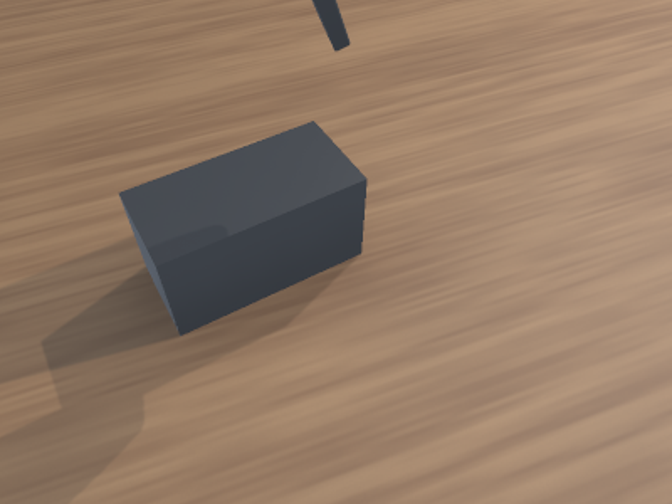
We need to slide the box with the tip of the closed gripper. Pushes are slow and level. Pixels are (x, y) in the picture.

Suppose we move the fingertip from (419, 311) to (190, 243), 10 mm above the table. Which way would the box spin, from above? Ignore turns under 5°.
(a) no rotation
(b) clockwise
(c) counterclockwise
b
